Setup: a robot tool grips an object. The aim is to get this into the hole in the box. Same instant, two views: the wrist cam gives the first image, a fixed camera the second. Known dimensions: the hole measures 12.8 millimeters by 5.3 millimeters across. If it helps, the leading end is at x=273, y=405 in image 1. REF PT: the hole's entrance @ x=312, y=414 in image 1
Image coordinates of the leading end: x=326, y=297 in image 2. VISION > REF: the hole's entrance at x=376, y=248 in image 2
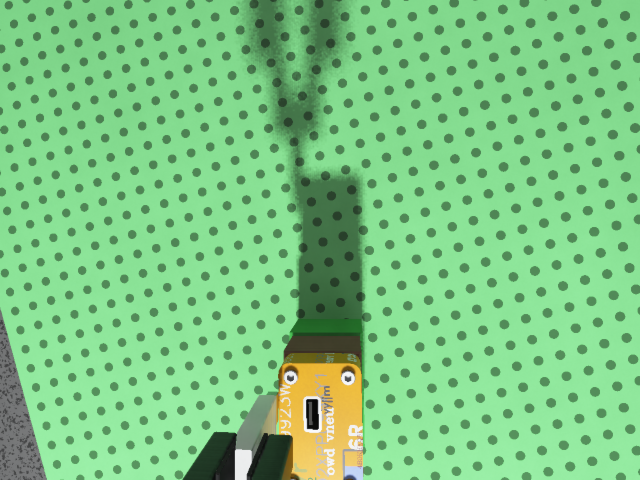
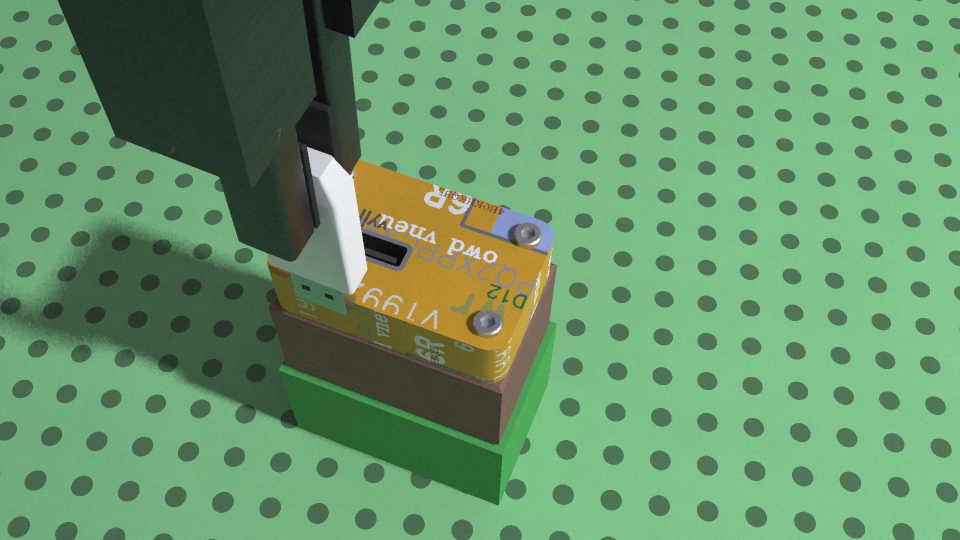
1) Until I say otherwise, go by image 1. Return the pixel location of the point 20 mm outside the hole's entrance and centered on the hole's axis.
x=307, y=438
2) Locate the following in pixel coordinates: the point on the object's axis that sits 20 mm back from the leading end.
x=262, y=428
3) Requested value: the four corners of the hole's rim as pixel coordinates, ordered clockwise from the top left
x=305, y=398, x=318, y=399, x=319, y=429, x=306, y=429
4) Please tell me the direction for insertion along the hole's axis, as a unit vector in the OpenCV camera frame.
[0.07, 0.00, 1.00]
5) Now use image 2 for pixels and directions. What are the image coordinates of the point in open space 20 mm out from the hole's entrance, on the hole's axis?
x=369, y=194
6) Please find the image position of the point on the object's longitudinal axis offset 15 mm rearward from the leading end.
x=317, y=258
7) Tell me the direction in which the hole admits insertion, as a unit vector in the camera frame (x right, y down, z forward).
[-0.01, 0.53, 0.85]
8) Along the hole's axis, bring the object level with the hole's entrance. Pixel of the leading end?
x=327, y=302
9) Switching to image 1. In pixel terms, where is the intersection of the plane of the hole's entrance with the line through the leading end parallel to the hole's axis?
x=274, y=404
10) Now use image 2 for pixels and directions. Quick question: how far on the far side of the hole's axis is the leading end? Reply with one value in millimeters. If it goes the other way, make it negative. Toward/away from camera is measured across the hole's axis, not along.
-11.0
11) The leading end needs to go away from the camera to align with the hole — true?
Yes
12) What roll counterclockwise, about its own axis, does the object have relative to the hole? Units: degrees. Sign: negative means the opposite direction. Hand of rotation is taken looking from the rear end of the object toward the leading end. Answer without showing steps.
-1.4
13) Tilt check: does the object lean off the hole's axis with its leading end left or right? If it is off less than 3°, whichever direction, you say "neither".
neither
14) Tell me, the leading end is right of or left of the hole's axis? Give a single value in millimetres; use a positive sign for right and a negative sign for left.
-12.4
